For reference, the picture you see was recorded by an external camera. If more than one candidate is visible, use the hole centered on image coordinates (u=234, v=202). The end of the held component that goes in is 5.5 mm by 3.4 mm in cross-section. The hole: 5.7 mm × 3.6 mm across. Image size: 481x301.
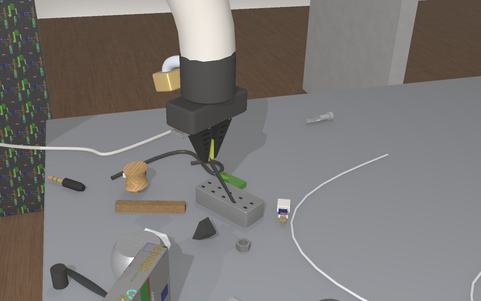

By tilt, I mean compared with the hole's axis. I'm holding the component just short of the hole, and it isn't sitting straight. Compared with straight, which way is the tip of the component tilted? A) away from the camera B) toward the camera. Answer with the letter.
B
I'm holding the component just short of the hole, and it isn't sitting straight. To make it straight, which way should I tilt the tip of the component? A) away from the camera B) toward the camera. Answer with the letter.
A
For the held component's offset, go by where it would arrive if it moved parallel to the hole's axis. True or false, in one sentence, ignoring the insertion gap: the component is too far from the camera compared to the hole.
False, it is not too far from the camera.
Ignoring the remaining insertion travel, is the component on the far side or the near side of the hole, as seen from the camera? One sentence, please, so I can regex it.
It is on the near side.
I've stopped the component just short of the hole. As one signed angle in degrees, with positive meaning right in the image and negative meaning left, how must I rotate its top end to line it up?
28°
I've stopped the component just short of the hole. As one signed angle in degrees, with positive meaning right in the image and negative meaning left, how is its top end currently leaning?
-28°
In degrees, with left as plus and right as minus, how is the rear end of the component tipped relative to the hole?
+28°
